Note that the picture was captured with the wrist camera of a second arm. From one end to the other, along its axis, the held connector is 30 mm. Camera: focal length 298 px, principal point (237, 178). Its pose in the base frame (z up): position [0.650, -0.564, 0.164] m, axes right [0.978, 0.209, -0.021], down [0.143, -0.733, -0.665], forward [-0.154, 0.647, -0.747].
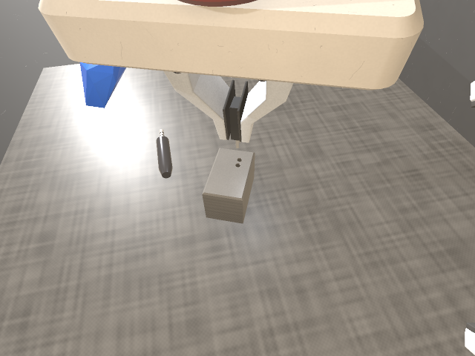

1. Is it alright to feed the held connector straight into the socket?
Yes. It's lined up and straight, so slide it straight in.

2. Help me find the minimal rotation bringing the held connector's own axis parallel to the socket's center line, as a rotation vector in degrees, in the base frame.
[0, 0, 0]

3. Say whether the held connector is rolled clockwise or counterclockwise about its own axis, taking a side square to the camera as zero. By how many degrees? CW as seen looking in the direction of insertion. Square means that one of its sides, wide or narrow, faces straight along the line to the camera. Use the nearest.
Unclear from this view: probably between 33° clockwise and 3° clockwise. I'd look again from closer, or from another side.

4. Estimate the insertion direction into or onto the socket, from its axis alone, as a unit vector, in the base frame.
[0.00, 0.00, -1.00]
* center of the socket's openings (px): (238, 162)
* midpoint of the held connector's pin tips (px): (238, 144)
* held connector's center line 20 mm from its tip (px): (237, 117)
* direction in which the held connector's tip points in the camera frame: [0.02, 0.66, 0.75]
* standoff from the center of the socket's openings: 16 mm
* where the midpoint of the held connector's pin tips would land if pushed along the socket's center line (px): (238, 162)
